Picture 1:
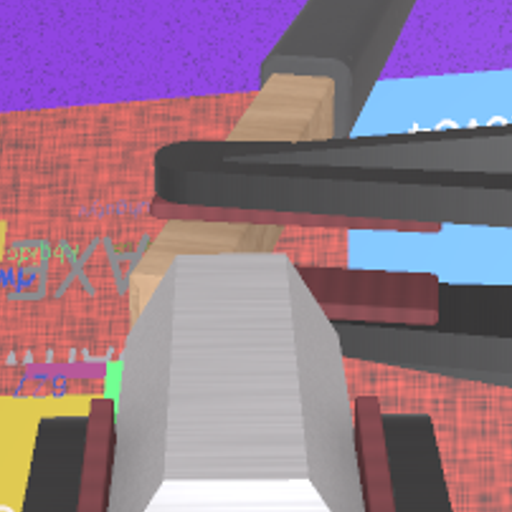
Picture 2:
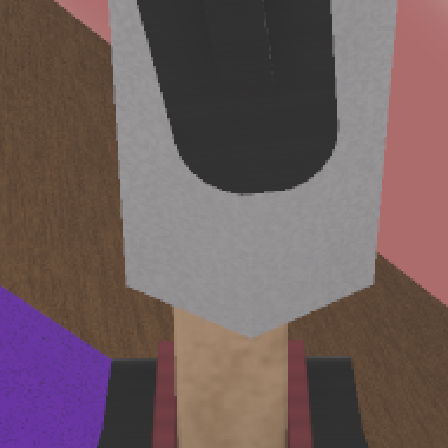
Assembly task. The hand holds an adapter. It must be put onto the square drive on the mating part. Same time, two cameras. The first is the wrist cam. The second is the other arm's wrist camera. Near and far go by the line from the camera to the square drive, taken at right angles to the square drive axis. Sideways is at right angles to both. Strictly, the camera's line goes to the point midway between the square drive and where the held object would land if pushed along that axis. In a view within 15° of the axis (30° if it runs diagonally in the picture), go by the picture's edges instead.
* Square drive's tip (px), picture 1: (168, 324)
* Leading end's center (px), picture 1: (232, 335)
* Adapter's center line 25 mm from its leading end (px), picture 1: (235, 477)
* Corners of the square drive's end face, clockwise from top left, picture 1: (131, 287), (203, 296), (204, 361), (133, 352)
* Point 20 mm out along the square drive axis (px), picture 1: (105, 426)
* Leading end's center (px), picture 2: (248, 238)
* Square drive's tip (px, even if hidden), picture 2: (229, 226)
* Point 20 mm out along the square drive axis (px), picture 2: (226, 2)
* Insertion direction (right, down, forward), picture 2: [0.02, 0.94, 0.35]
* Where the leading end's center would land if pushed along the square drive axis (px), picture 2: (248, 272)
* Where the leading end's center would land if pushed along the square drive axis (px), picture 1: (239, 321)
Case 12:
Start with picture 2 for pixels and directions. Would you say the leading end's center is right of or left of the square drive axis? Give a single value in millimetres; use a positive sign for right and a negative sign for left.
1
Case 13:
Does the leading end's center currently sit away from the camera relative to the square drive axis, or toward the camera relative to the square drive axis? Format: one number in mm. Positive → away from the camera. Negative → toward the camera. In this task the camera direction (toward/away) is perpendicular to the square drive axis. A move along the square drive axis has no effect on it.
-8
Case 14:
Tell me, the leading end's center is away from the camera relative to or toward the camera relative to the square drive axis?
Toward
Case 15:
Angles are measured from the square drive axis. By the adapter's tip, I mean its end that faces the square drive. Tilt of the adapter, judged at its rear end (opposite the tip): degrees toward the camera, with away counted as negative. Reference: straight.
15°
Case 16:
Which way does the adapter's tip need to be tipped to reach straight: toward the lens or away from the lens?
Toward the lens, by 15°.
